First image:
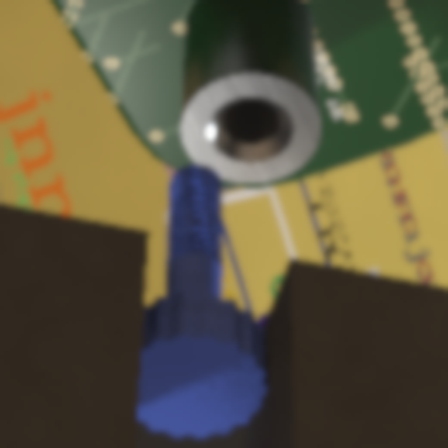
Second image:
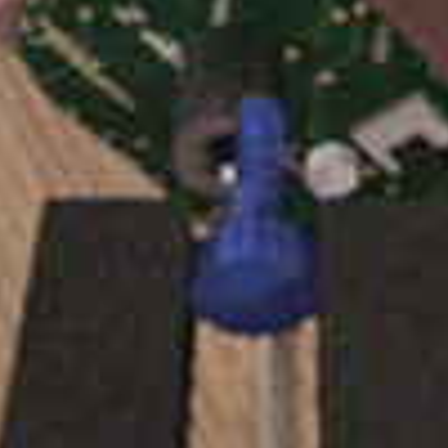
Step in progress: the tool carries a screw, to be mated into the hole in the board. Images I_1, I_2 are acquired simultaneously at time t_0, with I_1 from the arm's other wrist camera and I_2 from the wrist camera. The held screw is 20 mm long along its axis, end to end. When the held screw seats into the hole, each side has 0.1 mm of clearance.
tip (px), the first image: (196, 183)
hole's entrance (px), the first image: (251, 130)
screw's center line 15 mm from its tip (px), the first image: (193, 331)
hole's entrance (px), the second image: (230, 157)
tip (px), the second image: (259, 111)
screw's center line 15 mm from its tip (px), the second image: (255, 248)
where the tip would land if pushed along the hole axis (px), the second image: (259, 110)
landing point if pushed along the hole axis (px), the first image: (196, 182)
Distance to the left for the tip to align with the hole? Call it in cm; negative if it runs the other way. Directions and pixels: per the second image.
0.23
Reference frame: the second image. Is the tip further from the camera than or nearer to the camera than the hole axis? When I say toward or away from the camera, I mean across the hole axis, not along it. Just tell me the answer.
nearer
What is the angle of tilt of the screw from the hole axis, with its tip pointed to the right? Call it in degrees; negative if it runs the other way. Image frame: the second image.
0.0
